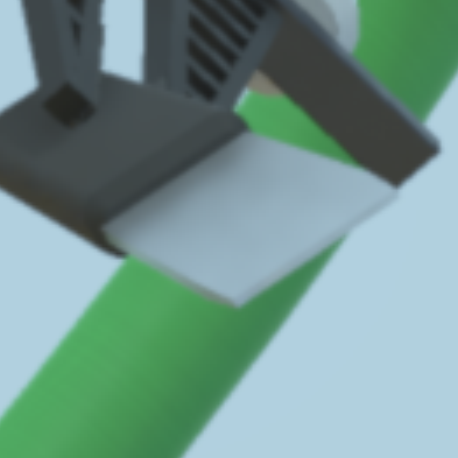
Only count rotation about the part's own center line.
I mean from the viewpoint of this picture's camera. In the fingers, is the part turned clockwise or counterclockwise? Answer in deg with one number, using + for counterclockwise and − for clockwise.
-16

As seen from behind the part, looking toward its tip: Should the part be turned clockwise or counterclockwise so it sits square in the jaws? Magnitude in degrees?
16° clockwise

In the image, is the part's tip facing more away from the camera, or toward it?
Toward

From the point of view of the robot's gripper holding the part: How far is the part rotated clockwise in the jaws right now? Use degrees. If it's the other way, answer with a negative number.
-16

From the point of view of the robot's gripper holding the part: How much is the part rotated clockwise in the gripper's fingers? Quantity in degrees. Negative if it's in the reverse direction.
-16
